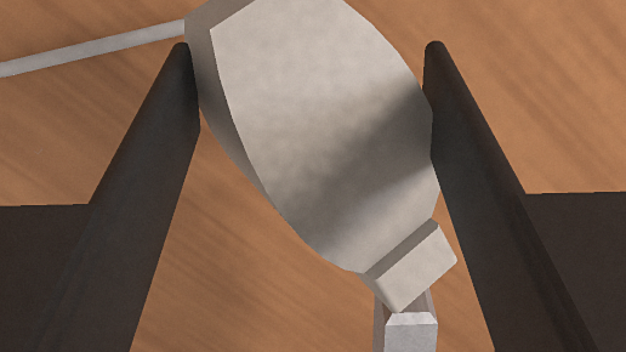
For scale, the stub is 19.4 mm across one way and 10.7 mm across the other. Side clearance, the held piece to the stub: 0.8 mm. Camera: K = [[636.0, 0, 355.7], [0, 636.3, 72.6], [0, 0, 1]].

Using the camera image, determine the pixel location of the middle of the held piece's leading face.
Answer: [395, 258]
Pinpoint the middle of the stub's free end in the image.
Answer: [405, 284]
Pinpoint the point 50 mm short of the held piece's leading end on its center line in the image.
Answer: [277, 60]
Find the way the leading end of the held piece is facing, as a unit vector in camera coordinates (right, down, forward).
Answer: [0.43, 0.80, 0.41]
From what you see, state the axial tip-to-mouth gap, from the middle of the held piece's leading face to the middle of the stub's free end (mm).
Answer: 8.7 mm
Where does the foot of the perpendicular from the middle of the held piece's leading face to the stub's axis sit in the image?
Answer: [407, 251]
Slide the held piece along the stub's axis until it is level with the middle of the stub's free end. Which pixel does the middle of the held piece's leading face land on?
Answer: [393, 291]
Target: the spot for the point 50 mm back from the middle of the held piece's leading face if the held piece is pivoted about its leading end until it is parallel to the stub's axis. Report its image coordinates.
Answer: [408, 27]
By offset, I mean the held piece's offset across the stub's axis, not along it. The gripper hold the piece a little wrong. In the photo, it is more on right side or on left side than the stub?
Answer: Left side
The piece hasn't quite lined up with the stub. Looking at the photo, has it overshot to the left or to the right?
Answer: It has overshot to the left.
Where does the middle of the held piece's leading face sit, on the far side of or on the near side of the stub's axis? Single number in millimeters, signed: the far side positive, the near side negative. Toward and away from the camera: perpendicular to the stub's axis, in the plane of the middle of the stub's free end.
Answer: -2.6
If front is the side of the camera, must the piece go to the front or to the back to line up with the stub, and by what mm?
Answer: To the back, 2.6 mm.
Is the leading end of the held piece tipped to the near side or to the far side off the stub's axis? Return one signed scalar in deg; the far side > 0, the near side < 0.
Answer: 6
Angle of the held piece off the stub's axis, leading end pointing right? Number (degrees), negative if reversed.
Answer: 26
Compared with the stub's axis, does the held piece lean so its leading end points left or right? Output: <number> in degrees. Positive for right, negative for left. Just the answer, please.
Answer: 26
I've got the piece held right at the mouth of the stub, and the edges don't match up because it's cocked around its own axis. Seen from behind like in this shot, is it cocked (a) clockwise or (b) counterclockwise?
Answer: b
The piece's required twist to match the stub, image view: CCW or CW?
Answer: CW
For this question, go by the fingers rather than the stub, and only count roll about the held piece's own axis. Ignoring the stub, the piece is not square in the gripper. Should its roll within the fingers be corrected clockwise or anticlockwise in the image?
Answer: Clockwise
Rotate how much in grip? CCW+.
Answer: -26°
